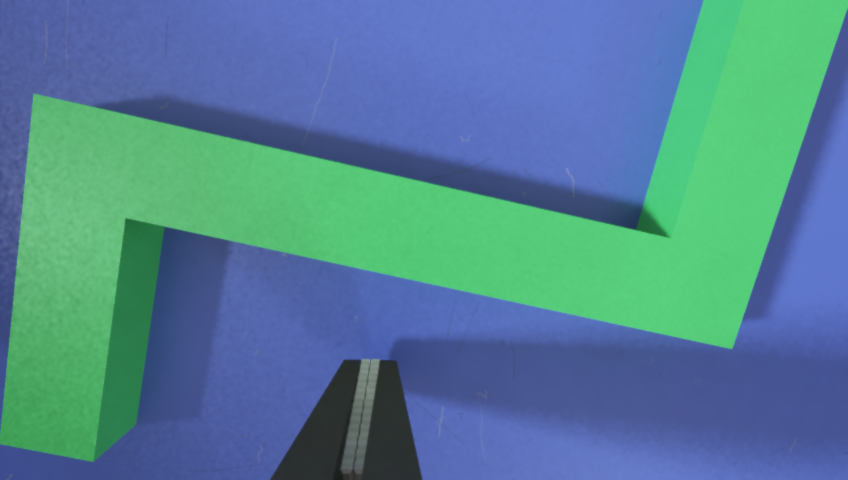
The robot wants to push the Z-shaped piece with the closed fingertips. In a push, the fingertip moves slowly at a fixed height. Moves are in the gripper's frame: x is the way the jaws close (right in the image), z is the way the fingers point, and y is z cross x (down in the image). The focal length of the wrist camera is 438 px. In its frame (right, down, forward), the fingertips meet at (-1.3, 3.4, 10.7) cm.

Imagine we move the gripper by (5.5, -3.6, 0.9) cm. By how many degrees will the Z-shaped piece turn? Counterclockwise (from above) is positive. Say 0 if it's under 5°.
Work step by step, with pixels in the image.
The push goes from (371, 378) to (606, 232).
In the image, it goes mostly right.
The center of mass is at (403, 224).
The push's line passes below the center of mass.
Pushing right, below the center of mass, turns it counterclockwise.
Answer: 12

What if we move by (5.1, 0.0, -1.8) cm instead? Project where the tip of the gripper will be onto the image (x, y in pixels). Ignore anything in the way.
(607, 439)
